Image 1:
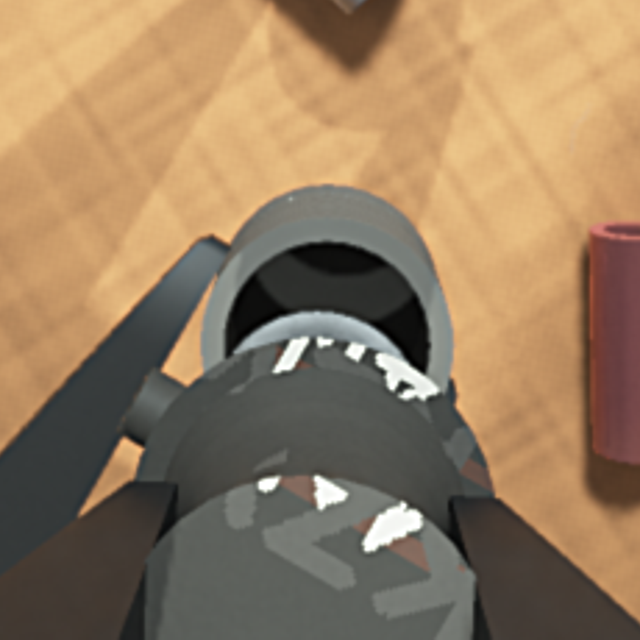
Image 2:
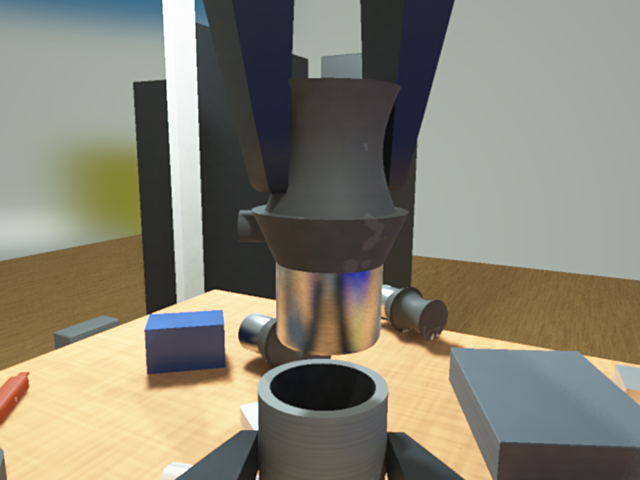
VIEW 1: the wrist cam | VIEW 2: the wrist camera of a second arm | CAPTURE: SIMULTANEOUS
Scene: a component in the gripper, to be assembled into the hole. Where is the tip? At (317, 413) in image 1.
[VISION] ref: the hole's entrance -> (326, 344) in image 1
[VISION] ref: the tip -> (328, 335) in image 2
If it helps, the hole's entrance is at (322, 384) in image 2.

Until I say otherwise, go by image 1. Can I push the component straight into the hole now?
Not yet. Move the component 0.1 cm right and 0.5 cm towards the camera. Then slide it straight in.

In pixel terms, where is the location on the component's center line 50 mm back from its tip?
(308, 595)

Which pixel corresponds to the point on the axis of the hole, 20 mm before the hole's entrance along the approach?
(326, 388)

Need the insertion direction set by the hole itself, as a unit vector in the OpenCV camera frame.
[0.02, -0.01, 1.00]

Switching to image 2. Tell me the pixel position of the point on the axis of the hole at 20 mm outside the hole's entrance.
(323, 315)

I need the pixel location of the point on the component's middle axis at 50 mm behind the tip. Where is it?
(331, 142)

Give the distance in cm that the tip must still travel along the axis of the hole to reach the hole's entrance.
1.6 cm

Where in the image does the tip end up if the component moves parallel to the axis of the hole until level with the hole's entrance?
(327, 392)

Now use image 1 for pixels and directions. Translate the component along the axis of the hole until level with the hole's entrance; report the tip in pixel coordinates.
(318, 376)
